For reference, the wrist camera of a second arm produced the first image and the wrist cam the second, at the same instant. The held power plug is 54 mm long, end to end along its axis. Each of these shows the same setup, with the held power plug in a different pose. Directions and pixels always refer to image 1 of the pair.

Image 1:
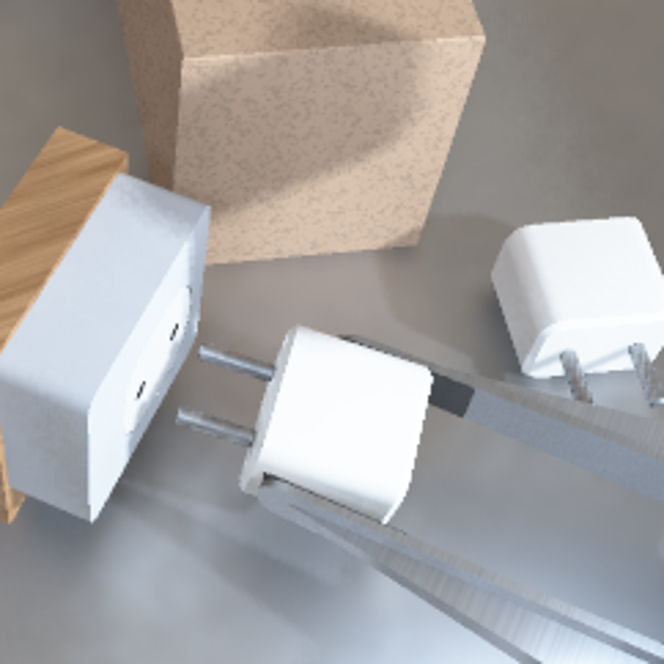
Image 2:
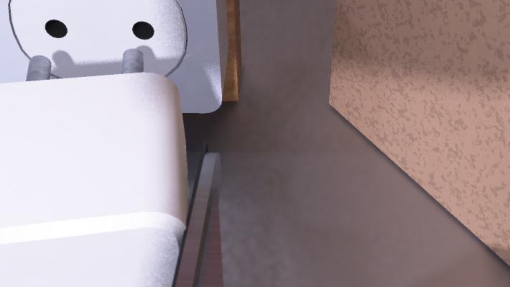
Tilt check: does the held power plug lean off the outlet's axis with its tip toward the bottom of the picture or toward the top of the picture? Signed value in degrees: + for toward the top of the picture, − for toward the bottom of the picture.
-4

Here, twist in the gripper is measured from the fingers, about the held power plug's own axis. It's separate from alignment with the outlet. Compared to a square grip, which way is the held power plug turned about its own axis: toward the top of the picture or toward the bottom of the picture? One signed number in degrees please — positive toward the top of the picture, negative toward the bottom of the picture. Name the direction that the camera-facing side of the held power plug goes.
1

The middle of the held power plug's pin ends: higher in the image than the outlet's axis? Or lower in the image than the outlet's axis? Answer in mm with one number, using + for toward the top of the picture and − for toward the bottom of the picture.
-1.8

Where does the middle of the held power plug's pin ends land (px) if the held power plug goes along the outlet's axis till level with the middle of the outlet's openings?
(155,368)

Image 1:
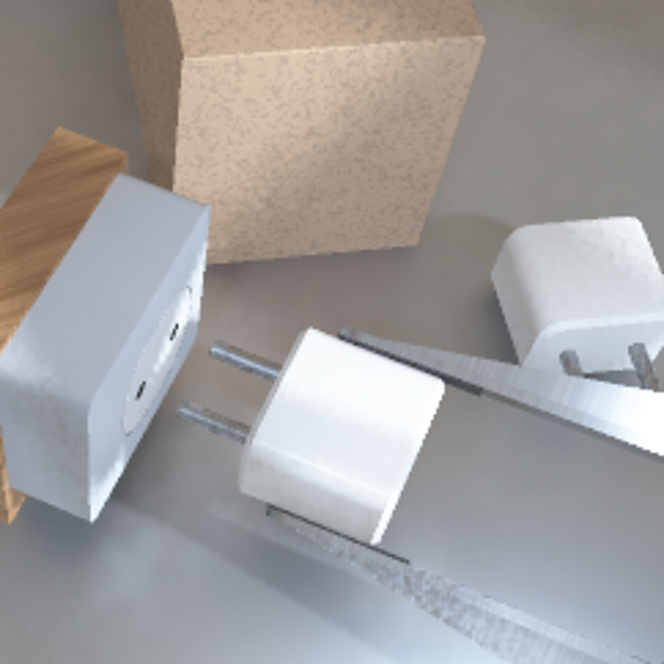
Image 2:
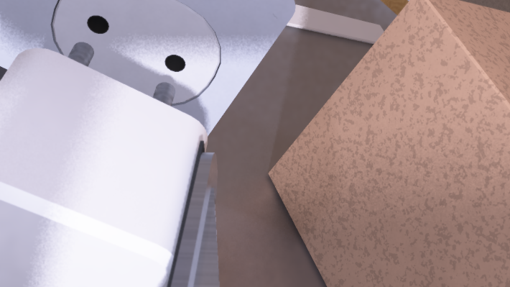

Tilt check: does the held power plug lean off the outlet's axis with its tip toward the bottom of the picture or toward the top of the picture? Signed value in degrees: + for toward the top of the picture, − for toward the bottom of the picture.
0

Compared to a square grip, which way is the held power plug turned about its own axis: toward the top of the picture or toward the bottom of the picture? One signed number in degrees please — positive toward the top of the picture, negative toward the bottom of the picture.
30

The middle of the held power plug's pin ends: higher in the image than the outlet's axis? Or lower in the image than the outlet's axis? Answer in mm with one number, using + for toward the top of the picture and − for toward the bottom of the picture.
-0.2

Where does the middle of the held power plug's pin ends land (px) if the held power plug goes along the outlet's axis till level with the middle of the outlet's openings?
(157,361)

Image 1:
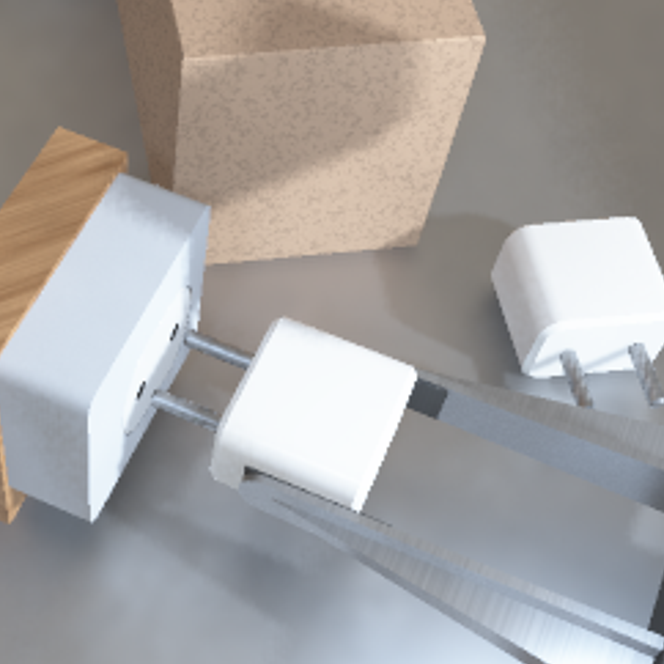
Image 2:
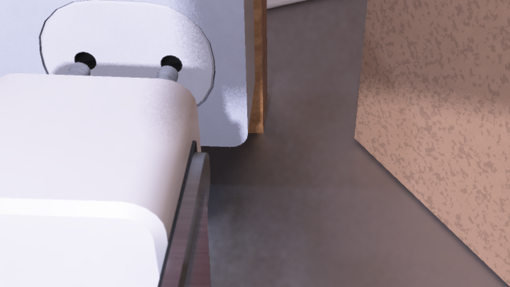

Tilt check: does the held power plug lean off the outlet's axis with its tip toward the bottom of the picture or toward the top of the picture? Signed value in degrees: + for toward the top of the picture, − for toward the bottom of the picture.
0

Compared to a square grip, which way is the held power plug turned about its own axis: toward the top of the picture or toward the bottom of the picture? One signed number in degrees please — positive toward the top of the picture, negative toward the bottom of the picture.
0

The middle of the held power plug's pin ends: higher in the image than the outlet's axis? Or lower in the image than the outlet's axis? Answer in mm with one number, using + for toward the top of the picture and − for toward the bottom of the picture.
0.0

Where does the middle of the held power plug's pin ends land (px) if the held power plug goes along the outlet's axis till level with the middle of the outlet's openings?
(157,360)

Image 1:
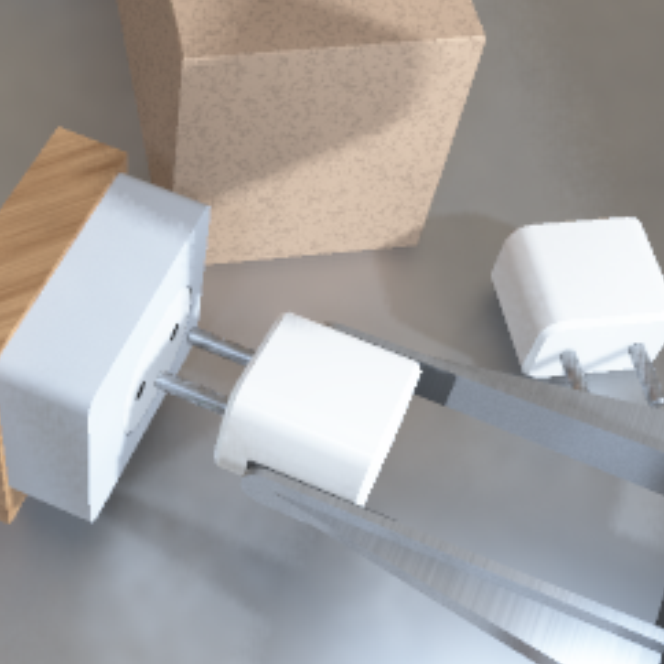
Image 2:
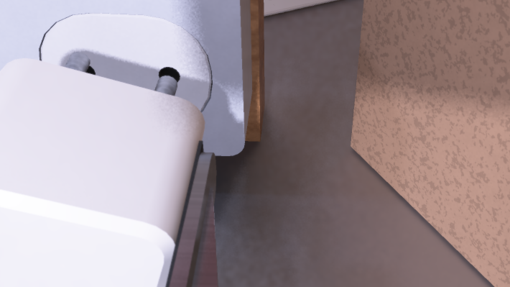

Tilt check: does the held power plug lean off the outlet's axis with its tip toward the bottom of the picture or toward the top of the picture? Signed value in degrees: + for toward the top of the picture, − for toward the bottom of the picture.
0

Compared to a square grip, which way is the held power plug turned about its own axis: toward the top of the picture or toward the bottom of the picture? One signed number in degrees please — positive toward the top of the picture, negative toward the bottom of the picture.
16

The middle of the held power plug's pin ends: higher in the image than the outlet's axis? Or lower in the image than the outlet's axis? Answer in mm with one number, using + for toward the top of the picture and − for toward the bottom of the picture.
2.5

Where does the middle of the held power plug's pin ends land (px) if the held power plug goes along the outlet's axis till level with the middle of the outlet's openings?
(159,350)

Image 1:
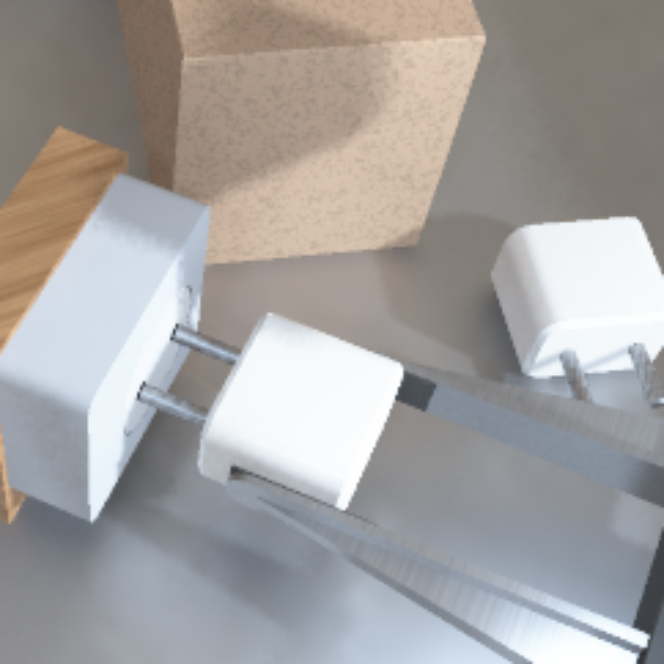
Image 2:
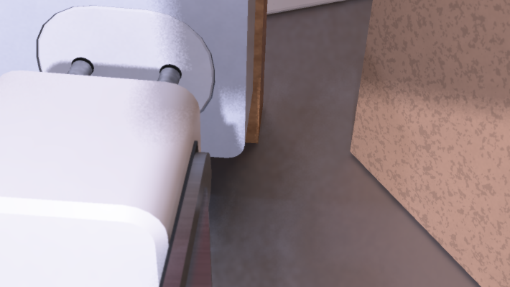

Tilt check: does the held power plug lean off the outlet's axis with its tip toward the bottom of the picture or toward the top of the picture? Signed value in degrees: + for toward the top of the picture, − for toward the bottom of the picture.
0

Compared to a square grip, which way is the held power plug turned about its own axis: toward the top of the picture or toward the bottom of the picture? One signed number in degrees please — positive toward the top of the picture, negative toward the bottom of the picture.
3

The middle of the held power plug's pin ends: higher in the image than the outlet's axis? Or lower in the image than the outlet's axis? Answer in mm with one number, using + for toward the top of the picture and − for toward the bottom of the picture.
-0.1

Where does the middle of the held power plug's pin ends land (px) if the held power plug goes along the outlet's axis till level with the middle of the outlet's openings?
(157,361)
